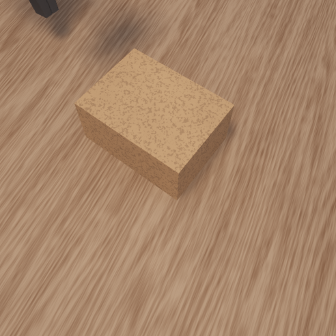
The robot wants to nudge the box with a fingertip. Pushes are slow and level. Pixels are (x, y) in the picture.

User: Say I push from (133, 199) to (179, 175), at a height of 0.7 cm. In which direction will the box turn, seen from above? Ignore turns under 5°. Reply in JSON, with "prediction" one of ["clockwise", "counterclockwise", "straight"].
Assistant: {"prediction": "counterclockwise"}
